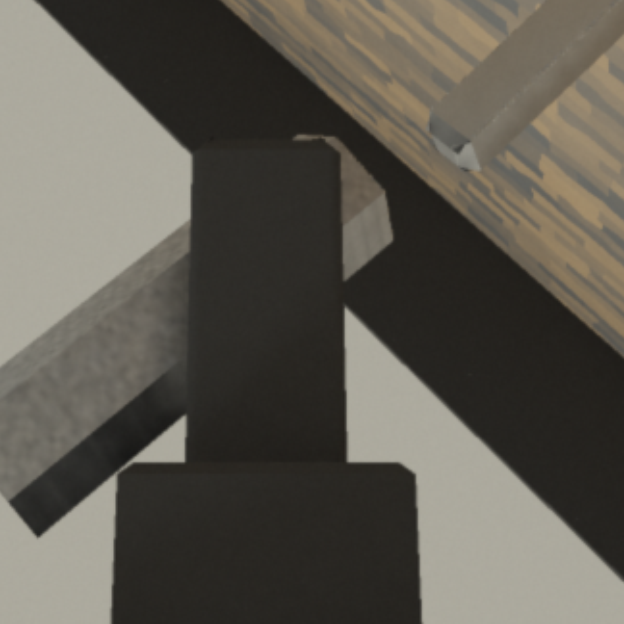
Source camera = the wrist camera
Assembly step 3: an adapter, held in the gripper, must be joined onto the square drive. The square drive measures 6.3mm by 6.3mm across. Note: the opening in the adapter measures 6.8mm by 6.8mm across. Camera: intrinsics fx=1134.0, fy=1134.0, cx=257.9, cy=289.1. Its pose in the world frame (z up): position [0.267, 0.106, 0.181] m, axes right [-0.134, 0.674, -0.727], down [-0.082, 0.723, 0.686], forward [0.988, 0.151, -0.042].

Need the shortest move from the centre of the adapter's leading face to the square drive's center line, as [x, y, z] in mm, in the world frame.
[1.7, 4.7, 0.0]
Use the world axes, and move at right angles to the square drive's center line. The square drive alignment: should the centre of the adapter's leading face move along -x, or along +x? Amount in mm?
+x, 1.7 mm
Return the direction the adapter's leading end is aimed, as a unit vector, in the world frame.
[0.22, 0.10, -0.97]
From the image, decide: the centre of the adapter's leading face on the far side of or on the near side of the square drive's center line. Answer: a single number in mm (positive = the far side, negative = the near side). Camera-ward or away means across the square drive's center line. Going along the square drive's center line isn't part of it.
-2.5
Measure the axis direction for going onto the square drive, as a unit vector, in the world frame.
[0.00, 0.00, -1.00]
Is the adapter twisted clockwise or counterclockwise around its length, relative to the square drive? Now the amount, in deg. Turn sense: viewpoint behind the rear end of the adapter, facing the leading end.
counterclockwise, 3.3°
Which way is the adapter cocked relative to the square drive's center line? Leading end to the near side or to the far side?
far side
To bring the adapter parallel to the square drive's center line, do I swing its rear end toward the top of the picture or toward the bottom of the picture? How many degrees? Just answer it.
down, 3.8°
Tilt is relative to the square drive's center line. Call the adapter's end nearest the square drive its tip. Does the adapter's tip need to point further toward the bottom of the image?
No
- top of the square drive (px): (444, 150)
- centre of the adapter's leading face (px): (347, 185)
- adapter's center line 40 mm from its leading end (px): (39, 434)
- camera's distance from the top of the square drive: 12.3 cm
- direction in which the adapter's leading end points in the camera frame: [0.74, -0.61, 0.28]
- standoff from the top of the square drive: 10.5 mm
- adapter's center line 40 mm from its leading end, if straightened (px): (63, 452)
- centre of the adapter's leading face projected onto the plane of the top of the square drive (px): (420, 116)
